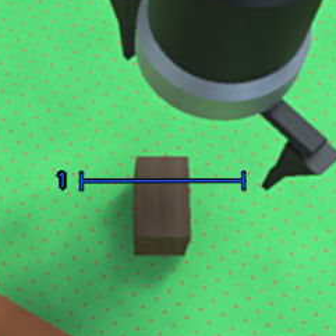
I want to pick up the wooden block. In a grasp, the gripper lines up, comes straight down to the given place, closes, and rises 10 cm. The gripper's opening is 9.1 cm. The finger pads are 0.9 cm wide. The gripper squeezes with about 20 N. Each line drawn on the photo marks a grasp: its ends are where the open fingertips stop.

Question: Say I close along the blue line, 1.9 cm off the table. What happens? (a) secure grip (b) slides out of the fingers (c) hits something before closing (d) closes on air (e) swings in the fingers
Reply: a
